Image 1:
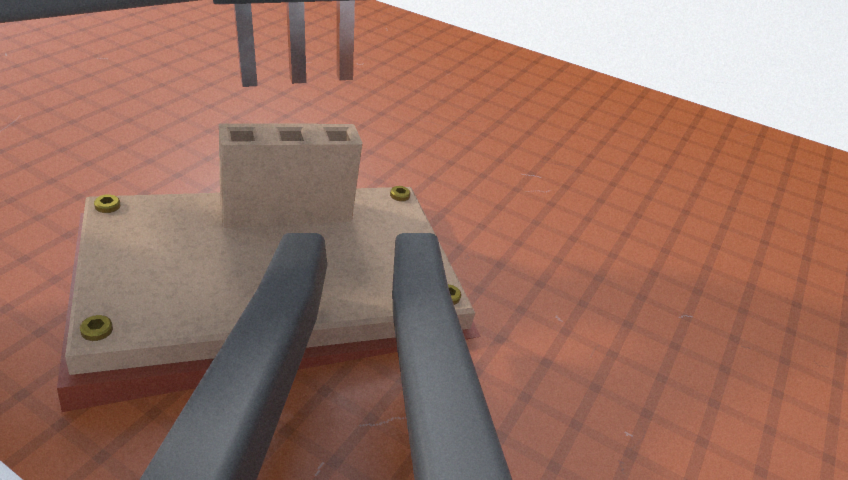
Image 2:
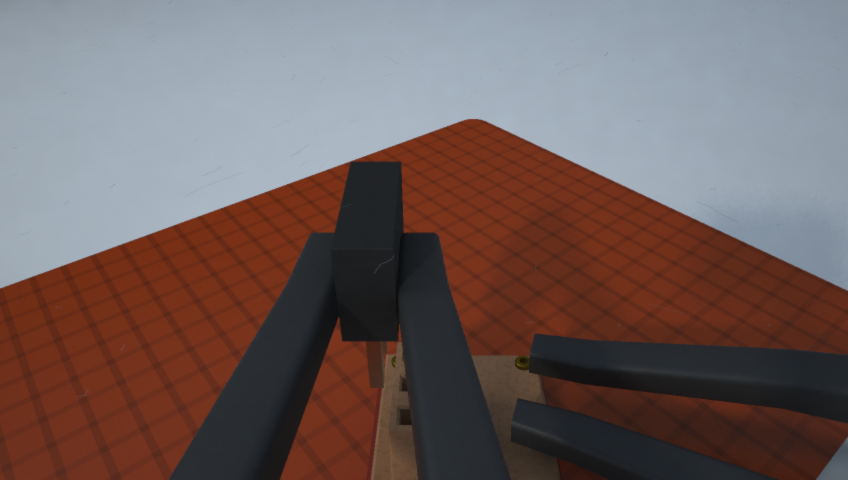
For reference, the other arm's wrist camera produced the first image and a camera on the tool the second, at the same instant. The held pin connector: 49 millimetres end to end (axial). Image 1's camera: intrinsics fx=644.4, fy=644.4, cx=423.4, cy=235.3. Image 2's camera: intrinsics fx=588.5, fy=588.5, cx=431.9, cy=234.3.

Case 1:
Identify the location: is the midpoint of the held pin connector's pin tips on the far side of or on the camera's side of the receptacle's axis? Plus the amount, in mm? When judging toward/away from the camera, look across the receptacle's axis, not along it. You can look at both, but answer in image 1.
Far side, 8.9 mm
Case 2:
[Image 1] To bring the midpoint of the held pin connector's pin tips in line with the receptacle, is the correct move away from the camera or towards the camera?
Towards
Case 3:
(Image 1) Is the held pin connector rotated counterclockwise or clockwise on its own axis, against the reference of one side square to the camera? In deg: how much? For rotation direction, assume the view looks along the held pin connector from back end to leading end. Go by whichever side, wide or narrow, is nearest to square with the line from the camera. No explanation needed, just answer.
Counterclockwise, 9 degrees
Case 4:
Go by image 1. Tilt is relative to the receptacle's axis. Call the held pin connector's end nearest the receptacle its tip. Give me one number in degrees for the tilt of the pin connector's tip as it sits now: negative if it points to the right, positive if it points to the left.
-5°
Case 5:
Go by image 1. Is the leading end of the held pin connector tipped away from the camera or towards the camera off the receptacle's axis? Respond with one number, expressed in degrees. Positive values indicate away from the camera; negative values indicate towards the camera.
+1
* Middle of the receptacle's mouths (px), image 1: [291, 133]
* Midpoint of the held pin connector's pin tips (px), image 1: [298, 80]
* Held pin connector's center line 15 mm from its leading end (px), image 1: [295, 21]
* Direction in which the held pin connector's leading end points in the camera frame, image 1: [-0.09, 0.77, 0.63]
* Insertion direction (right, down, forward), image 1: [-0.17, 0.78, 0.60]
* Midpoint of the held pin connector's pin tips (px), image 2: [380, 348]
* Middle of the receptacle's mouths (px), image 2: [411, 382]
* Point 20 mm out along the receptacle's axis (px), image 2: [410, 328]
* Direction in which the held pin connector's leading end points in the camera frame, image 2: [0.00, 0.81, 0.59]
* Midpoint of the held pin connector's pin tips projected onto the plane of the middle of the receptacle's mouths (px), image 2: [382, 376]
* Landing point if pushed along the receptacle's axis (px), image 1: [295, 117]
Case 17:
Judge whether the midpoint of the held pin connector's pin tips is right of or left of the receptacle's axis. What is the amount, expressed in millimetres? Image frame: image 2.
Left, 8.3 mm
